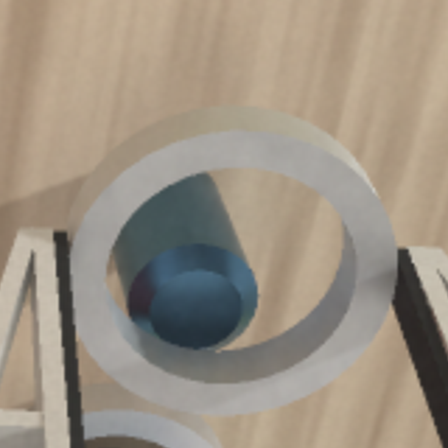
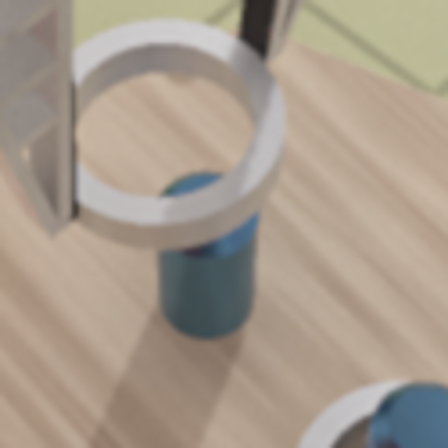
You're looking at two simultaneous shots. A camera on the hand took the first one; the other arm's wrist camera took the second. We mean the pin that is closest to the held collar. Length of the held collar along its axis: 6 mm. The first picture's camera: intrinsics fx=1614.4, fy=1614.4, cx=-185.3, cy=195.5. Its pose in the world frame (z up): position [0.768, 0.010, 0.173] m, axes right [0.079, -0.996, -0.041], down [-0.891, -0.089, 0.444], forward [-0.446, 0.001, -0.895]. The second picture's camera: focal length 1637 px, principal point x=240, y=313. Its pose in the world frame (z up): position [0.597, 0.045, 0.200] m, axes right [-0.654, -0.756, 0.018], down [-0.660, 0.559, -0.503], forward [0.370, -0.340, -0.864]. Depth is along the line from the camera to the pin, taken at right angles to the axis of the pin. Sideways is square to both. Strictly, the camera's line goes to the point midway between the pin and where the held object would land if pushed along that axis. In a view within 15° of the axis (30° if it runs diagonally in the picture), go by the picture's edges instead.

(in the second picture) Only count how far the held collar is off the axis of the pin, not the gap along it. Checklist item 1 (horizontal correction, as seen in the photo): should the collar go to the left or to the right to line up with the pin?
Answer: Right
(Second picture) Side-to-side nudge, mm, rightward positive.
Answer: 5.3 mm
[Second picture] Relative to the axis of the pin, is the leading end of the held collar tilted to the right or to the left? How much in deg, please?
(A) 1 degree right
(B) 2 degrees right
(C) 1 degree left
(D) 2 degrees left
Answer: B
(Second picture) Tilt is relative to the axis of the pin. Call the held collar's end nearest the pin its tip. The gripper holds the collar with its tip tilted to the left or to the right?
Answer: The tip is tilted to the right.
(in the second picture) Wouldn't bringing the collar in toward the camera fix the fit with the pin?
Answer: Yes
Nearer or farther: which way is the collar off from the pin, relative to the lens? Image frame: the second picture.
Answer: Farther
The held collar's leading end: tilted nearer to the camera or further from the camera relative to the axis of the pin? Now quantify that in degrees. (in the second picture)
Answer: further, 1 degree
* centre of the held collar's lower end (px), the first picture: x=220, y=248
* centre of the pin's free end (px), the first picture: x=195, y=310
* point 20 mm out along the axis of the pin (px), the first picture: x=232, y=421
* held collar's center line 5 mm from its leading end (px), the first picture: x=228, y=272
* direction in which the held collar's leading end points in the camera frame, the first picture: [0.08, -0.44, 0.90]
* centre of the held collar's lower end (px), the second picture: x=163, y=147
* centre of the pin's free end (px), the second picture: x=206, y=205
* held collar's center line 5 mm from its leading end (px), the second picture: x=161, y=124
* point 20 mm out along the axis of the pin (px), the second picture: x=206, y=109
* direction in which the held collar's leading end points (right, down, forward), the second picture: [0.02, 0.48, 0.88]
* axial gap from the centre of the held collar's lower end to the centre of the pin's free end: 2.9 mm
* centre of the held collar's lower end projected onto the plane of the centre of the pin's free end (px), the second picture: x=164, y=160
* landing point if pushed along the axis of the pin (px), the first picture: x=215, y=235
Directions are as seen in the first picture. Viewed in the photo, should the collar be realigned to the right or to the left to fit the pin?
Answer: Left
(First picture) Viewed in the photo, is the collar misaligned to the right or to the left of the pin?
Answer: Right
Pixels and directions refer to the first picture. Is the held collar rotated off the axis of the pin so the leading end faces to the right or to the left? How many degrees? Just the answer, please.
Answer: right, 2 degrees
